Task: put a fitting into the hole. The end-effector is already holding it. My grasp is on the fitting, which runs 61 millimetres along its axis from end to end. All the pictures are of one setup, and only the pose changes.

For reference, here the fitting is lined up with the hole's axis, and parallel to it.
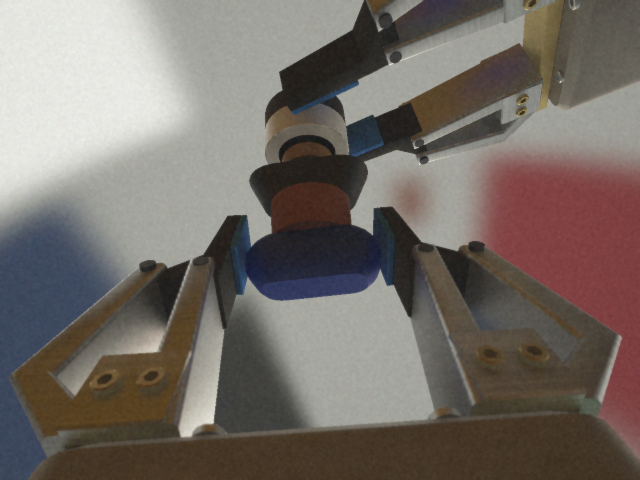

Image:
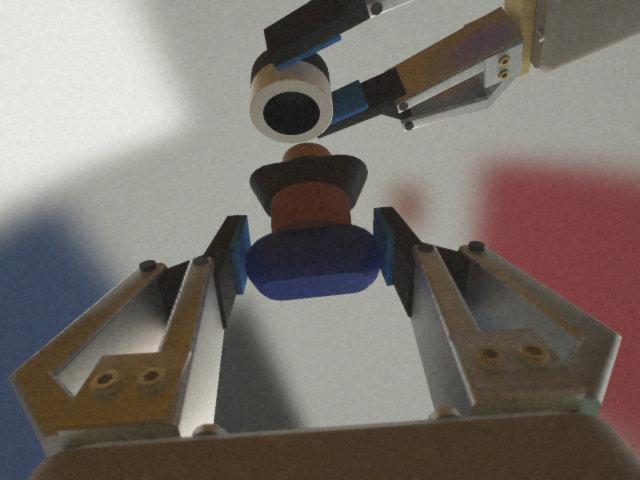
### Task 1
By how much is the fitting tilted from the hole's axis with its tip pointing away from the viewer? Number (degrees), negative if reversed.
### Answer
0

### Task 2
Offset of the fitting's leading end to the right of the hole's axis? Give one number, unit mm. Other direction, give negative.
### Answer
+5.9

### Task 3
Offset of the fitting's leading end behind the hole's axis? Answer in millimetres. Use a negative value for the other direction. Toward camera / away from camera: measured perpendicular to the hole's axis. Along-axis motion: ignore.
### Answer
+8.1
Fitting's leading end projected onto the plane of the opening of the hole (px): (305, 127)

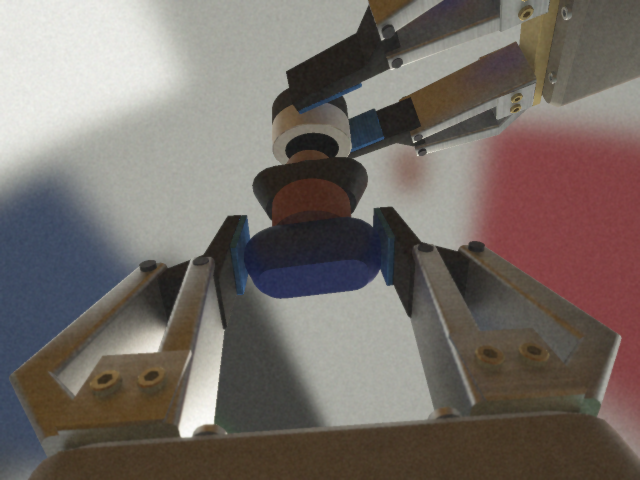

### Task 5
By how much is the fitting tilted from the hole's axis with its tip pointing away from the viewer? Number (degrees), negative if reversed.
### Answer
+16

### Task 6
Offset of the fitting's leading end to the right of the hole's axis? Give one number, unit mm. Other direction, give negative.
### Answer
-1.8

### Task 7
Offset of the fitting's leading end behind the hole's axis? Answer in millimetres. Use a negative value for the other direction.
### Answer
-1.1
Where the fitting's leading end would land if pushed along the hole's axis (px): (308, 149)

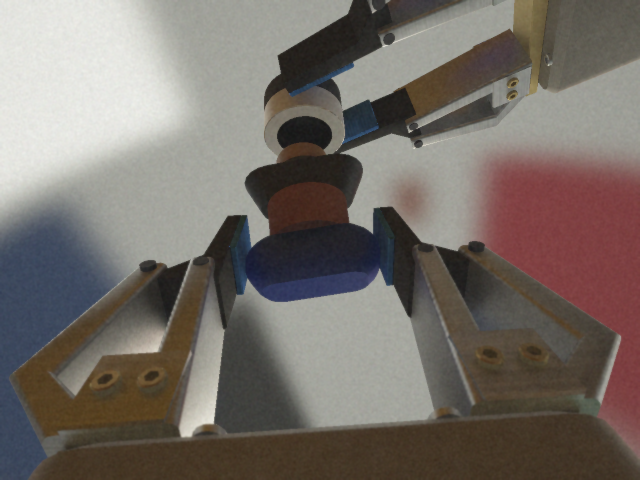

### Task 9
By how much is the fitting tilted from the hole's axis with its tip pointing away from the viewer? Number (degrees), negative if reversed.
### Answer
0

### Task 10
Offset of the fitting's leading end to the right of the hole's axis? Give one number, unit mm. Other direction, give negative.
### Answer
-1.9

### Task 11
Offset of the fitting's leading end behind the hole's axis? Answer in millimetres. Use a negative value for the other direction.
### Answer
-0.6
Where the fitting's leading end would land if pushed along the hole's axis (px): (300, 136)

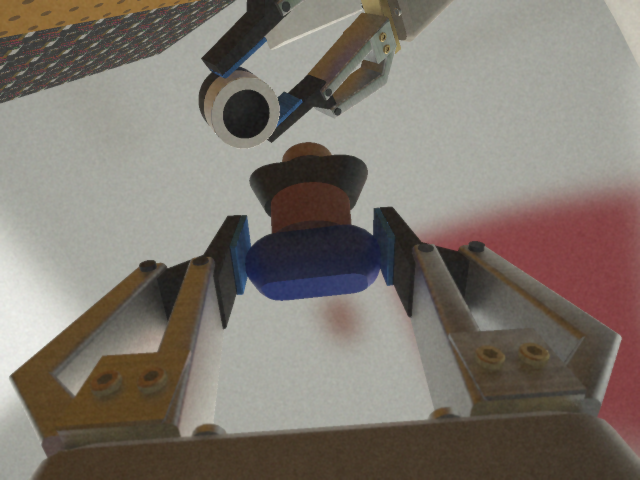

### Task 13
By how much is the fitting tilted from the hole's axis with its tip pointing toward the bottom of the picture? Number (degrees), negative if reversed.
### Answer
-23

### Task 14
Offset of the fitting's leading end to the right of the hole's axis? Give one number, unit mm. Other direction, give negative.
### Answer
+8.6

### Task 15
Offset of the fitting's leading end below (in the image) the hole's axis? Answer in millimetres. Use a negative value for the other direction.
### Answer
+4.1
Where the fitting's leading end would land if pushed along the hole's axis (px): (263, 119)

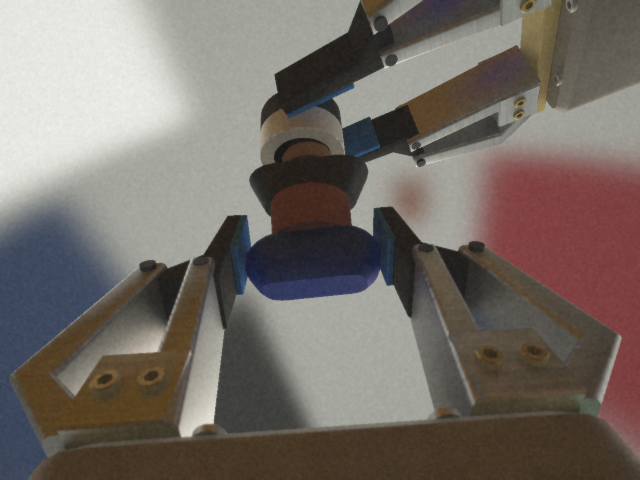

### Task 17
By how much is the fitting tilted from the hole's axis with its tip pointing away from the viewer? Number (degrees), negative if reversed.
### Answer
-1

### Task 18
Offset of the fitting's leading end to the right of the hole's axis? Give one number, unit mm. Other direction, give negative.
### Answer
+2.0

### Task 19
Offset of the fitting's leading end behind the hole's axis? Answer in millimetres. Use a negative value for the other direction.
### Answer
-0.2
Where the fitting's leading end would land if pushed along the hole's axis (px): (307, 157)

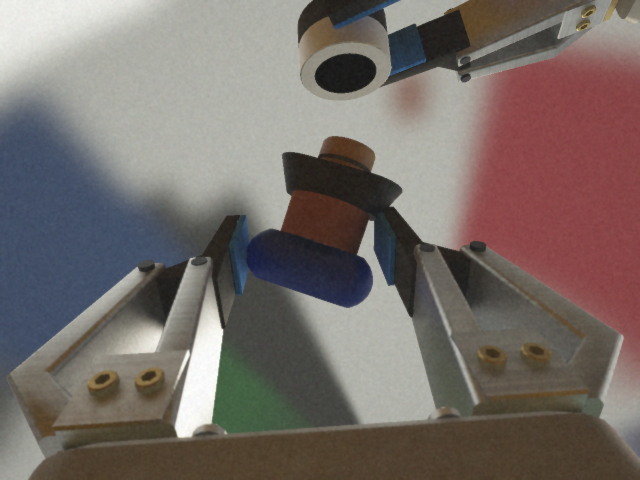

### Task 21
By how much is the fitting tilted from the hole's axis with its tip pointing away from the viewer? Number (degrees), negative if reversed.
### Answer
-5

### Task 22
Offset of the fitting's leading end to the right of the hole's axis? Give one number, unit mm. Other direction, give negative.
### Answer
-0.8

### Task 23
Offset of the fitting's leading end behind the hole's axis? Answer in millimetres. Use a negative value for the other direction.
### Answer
+5.2
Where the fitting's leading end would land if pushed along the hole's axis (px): (344, 82)

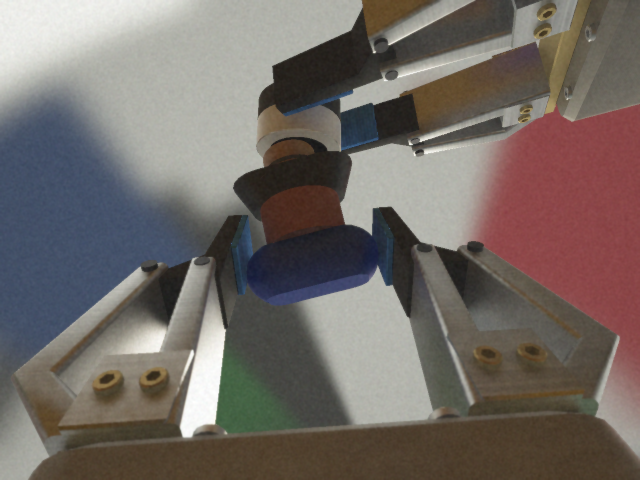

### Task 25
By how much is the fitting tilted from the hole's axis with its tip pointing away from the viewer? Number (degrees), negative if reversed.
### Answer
+8

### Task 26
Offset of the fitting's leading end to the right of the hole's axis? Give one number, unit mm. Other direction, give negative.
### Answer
-4.6

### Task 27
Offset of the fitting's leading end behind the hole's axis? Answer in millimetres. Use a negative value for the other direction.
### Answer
-3.6
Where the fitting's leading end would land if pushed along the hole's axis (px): (288, 147)
